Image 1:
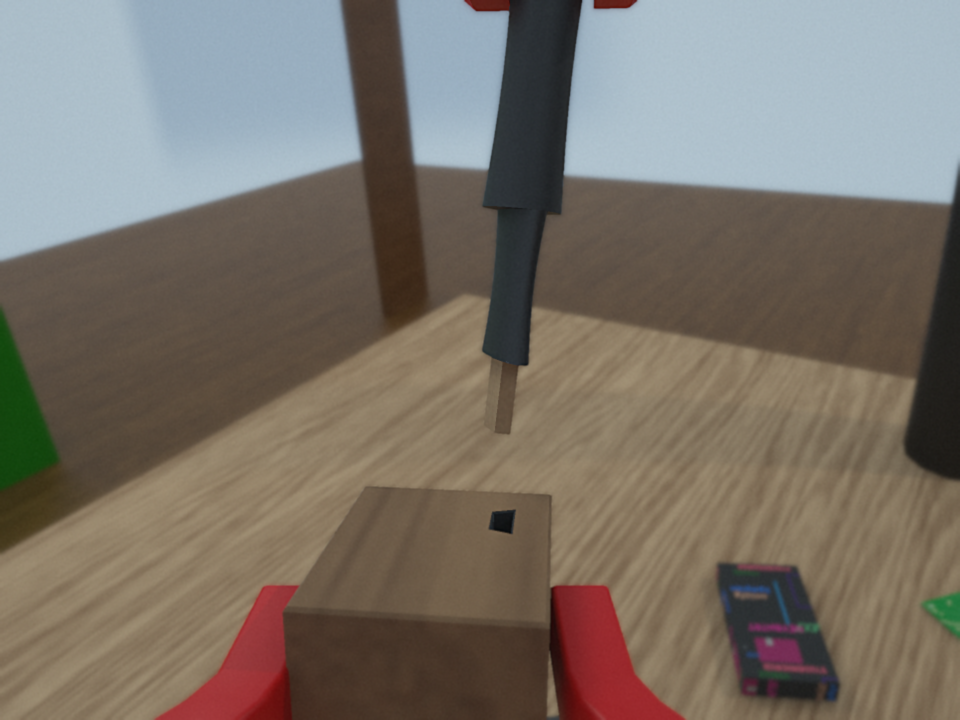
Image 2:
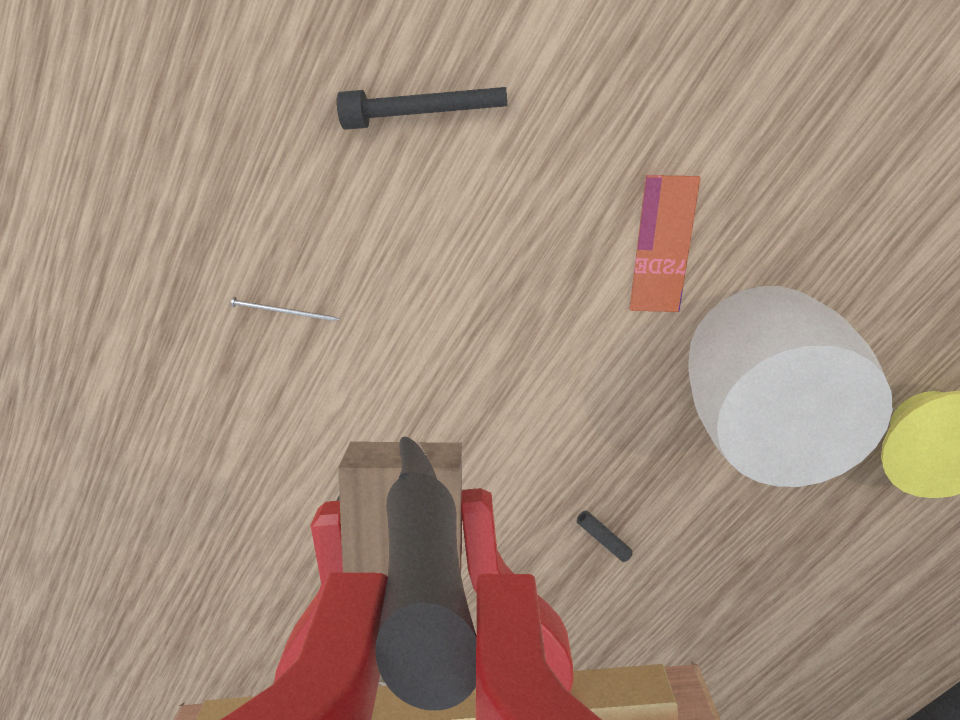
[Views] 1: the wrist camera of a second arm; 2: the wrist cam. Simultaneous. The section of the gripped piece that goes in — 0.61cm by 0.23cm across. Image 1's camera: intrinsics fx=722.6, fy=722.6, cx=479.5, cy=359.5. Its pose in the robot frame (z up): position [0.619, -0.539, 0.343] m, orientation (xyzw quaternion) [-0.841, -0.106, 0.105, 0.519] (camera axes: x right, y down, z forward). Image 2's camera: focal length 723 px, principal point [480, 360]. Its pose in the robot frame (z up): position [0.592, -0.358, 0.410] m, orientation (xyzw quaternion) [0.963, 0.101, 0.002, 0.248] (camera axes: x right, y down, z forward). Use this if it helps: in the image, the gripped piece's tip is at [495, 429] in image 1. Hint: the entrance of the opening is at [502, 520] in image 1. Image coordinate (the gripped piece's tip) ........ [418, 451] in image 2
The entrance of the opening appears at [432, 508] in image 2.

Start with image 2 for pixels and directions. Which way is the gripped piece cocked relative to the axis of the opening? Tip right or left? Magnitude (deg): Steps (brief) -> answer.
Tip at [418, 451]
50 mm back along its center line: [423, 557]
If it were straight, that would be at [390, 585]
The difference has a component of 28.7 px right
At about 6.95 px/mm, that's 28.7 / 6.95 = 4.1 mm
Its tail end leans asin(4.1 / 50) = 5° that way, so its tip points left
Answer: left, 5°
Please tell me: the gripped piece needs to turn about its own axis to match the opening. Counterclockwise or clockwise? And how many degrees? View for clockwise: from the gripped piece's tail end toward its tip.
clockwise, 26°
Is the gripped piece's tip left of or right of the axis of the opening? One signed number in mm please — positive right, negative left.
-5.0
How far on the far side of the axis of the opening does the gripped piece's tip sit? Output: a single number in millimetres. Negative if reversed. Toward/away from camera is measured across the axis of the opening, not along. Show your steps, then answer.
Image 2: tip at [418, 451], opening at [432, 508]
Image 1: tip at [495, 429], opening at [502, 520]
Let g be the gap along the axis, d the offset away from image 2's camera, and s the offset to the right in image 2
s ≈ -5.0 mm
In image 2 it looks -11.4 mm out along the axis: 0.46 g + 0.89 d + 0.03 s = -11.4
In image 1 it looks 13.4 mm out along the axis: 0.9 g - 0.42 d - 0.1 s = 13.4
Solving: g = 6.8 mm, d = -16.2 mm
Answer: -16.2
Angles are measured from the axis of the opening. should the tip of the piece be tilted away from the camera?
no
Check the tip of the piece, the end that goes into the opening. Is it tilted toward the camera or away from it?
Away from it
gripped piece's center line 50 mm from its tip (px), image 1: [536, 83]
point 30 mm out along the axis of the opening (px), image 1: [504, 290]
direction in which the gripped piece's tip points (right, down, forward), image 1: [-0.11, 0.98, 0.15]
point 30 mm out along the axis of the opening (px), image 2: [421, 583]
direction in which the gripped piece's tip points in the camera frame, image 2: [-0.10, -0.18, 0.98]
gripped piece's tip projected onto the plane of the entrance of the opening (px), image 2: [420, 439]
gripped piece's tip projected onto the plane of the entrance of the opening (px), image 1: [495, 471]
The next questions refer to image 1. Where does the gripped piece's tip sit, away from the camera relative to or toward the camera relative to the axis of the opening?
away
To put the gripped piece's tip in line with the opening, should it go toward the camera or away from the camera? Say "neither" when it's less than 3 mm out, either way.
toward
